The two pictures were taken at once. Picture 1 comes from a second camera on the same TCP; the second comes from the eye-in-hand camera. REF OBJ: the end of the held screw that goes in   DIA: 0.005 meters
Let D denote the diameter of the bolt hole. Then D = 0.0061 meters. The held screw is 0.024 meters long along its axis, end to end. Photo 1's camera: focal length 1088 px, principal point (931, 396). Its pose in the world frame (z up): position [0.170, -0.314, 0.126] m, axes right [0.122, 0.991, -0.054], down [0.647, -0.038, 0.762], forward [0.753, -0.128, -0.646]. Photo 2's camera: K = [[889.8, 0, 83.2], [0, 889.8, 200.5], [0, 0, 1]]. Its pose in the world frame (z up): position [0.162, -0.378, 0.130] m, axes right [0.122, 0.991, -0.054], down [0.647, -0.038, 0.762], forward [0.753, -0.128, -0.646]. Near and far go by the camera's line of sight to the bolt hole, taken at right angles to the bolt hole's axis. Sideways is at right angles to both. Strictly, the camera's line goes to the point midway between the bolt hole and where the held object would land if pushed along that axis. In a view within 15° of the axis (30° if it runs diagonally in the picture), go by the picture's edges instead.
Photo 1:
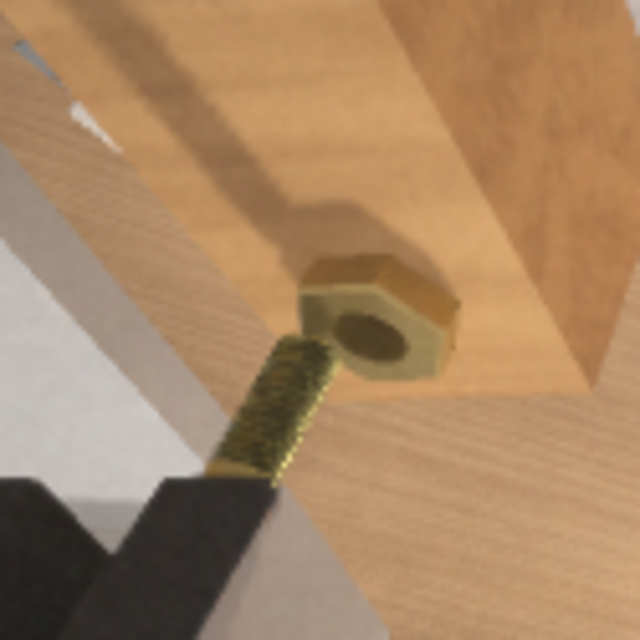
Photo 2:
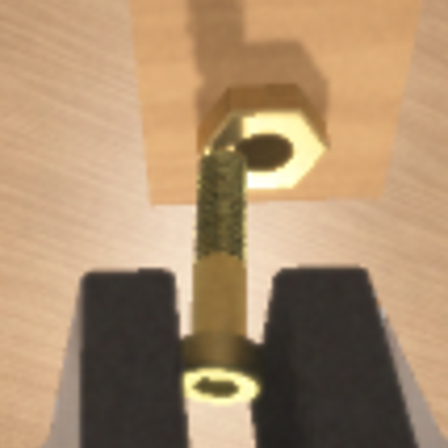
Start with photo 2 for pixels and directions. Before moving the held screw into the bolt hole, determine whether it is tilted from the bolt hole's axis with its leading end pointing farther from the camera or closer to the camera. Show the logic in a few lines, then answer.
If it were straight, the held screw would be seen about 47° from end-on
It's seen about 52° from end-on
Its tail end leans 52 - 47 = 5° farther from the camera, so its leading end points closer to the camera
Answer: Closer
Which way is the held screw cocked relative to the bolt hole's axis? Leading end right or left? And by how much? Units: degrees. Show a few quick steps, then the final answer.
Leading end at (222, 163)
20 mm back along its center line: (217, 346)
If it were straight, that would be at (233, 336)
The difference has a component of 17.6 px left
At about 11.76 px/mm, that's 17.6 / 11.76 = 1.5 mm
Its tail end leans asin(1.5 / 20) = 4° that way, so its leading end points right
Answer: Right, 4 degrees
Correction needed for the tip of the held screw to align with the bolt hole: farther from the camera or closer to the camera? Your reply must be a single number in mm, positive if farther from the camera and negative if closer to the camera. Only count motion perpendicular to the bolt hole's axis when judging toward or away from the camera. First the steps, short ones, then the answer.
Photo 2: leading end at (222, 163), bolt hole at (263, 153)
Photo 1: leading end at (311, 350), bolt hole at (369, 338)
Let g be the gap along the axis, d the offset away from photo 2's camera, and s the offset to the right in photo 2
s ≈ -4.1 mm
In photo 2 it looks 0.5 mm out along the axis: 0.73 g + 0.68 d + 0.02 s = 0.5
In photo 1 it looks -3.4 mm across the axis (right is positive): 0.75 d + 0.67 s = -3.4
Solving: g = 1.6 mm, d = -0.9 mm
Answer: +0.9
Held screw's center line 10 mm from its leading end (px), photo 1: (254, 454)
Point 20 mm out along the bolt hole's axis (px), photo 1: (259, 543)
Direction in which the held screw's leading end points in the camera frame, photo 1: [0.11, -0.82, 0.57]
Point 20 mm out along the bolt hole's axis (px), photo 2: (281, 322)
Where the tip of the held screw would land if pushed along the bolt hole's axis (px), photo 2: (222, 151)
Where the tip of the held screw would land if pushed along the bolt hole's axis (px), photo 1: (319, 335)
